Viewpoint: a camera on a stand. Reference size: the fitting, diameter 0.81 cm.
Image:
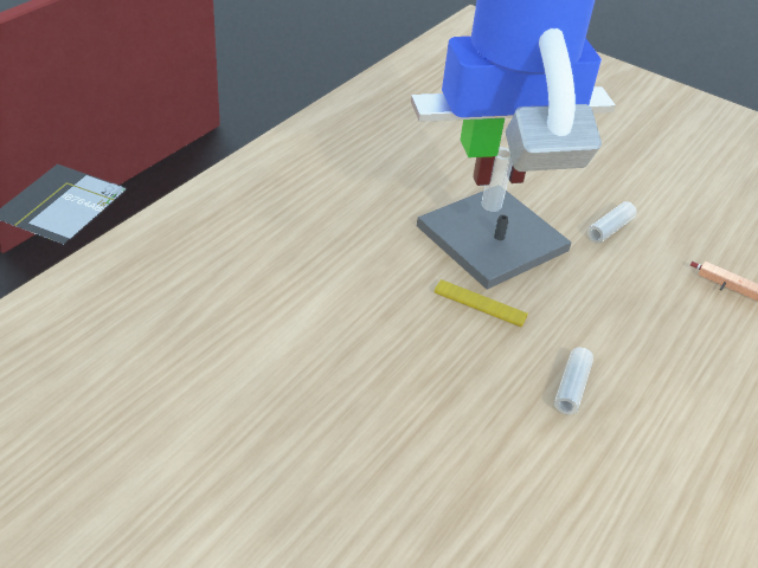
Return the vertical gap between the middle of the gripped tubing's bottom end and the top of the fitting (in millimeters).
7.7
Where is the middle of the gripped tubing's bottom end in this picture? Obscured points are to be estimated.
(491, 205)
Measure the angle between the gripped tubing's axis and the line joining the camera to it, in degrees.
52
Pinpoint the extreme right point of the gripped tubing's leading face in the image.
(501, 207)
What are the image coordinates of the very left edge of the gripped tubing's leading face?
(481, 203)
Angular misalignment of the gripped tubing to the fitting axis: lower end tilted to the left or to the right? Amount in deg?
2 degrees left
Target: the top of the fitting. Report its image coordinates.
(503, 217)
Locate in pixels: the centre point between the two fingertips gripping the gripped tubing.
(497, 180)
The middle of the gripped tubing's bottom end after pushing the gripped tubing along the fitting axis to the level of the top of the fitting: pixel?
(489, 214)
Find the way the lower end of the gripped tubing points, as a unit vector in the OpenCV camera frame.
[-0.10, 0.71, 0.70]
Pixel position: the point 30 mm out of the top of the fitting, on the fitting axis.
(511, 181)
